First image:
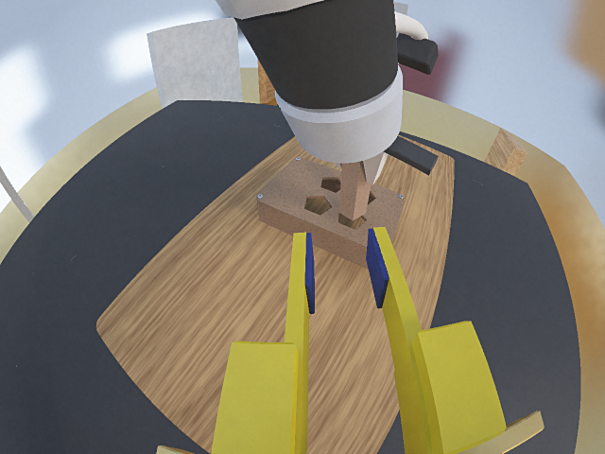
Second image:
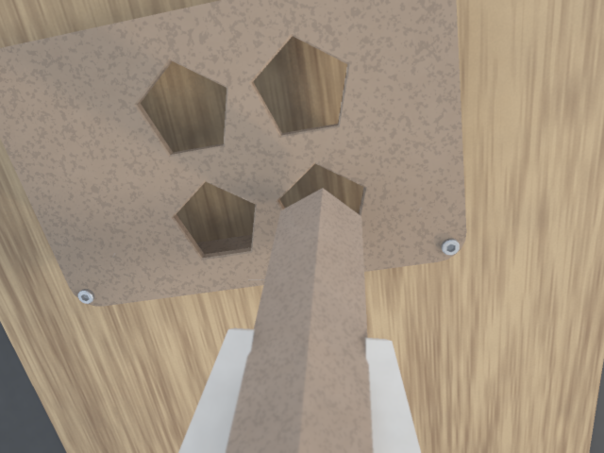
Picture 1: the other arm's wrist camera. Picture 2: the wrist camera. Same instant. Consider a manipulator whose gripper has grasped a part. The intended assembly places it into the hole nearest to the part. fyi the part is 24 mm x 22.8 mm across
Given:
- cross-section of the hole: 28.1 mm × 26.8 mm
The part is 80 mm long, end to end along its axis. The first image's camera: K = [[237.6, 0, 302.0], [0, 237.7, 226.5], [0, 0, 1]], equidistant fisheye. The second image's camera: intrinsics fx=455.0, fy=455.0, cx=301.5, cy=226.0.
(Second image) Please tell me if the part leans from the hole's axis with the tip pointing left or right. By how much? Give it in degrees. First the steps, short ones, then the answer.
Tip at (320, 224)
50 mm back along its center line: (308, 355)
If it were straight, that would be at (315, 327)
The difference has a component of 5.4 px left
At about 4.87 px/mm, that's 5.4 / 4.87 = 1.1 mm
Its rear end leans asin(1.1 / 50) = 1° that way, so its tip points right
Final answer: 1 degree right
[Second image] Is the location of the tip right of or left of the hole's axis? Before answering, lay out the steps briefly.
Tip at (320, 224), hole at (323, 207)
Gap along the axis ≈ 11.1 mm
Pushed straight in, it lands at (320, 210)
Its miss has a component of 2.1 px left
Scale that way ≈ 3.1 px/mm
Offset = 2.1 / 3.1 = 0.7 mm
Final answer: left
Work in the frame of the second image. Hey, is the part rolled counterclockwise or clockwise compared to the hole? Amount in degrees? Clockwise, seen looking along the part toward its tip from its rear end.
13 degrees clockwise
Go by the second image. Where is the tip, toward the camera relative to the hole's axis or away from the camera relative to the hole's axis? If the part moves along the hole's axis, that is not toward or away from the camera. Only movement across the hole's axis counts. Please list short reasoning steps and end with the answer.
The second image: tip at (320, 224), hole at (323, 207)
The first image: tip at (352, 209), hole at (351, 217)
Let g be the gap along the axis, d the offset away from the second image's camera, and s the offset to the right in the second image
s ≈ -0.7 mm
In the second image it looks 5.1 mm out along the axis: 0.38 g + 0.93 d + 0.01 s = 5.1
In the first image it looks 7.3 mm out along the axis: 0.7 g - 0.66 d - 0.26 s = 7.3
Solving: g = 11.1 mm, d = 1.0 mm
Final answer: away
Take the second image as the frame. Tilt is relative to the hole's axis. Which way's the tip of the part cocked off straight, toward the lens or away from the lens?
Toward
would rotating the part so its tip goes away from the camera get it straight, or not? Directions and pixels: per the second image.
yes
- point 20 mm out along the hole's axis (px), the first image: (355, 202)
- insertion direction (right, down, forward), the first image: [-0.03, 0.65, 0.76]
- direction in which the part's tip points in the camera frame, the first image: [0.09, 0.56, 0.82]
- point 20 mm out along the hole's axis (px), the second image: (322, 234)
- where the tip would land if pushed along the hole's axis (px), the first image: (350, 217)
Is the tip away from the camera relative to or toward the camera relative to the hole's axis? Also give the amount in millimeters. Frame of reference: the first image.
0.7 mm toward
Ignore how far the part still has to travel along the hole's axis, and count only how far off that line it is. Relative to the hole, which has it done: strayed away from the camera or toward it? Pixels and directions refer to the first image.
toward
